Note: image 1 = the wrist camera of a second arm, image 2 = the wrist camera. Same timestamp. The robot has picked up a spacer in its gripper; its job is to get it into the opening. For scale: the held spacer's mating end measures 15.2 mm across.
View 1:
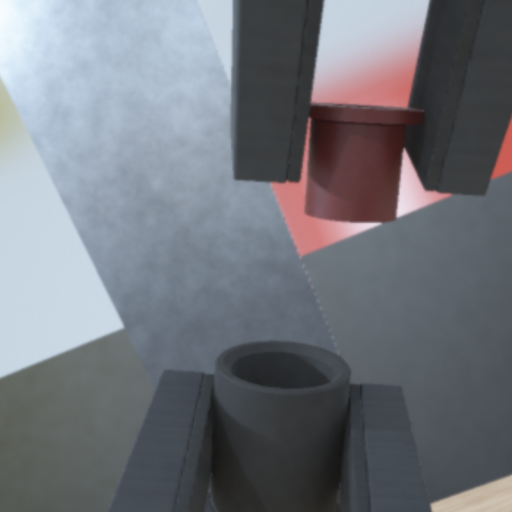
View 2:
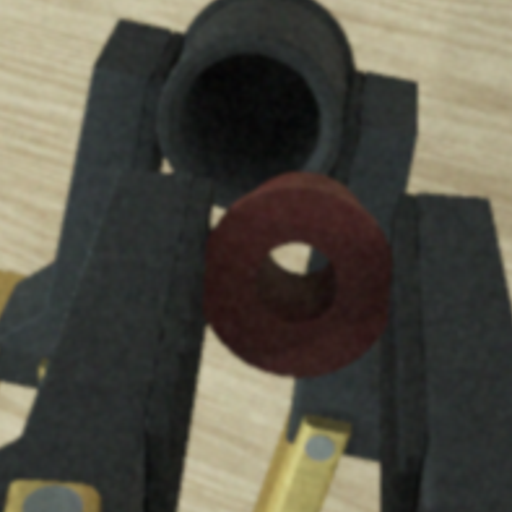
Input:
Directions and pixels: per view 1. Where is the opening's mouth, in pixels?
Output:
[283, 364]
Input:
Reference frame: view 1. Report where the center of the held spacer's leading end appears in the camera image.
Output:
[350, 215]
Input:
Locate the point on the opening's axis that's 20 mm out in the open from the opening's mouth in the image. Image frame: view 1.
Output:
[290, 257]
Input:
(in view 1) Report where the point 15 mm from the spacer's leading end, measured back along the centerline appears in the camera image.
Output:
[358, 120]
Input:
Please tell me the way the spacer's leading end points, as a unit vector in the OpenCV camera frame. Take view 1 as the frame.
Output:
[-0.05, 0.94, 0.33]
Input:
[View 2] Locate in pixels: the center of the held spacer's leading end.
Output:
[303, 236]
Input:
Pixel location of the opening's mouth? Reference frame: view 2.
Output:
[249, 125]
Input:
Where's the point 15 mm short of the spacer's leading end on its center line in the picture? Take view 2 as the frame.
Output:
[297, 277]
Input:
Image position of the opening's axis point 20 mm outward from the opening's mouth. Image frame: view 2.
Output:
[236, 168]
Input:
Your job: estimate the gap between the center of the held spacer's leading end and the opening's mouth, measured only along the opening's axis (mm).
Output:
29 mm
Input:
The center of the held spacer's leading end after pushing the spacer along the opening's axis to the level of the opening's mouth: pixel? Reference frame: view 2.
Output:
[312, 166]
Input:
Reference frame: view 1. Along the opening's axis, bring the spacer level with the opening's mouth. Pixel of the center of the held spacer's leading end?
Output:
[334, 375]
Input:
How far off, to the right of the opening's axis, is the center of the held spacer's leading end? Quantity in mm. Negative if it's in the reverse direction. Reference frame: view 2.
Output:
9
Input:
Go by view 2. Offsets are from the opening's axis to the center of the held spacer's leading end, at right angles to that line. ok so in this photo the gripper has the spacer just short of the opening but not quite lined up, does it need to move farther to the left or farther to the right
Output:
farther to the left
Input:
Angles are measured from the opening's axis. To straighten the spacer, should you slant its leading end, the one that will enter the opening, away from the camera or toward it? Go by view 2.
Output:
toward
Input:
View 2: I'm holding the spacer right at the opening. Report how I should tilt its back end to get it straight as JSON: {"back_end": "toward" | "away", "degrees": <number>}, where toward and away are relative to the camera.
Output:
{"back_end": "away", "degrees": 2.7}
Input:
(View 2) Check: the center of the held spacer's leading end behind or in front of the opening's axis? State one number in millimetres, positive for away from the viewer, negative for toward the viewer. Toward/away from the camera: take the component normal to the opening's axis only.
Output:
4
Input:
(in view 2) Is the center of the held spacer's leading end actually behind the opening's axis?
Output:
yes
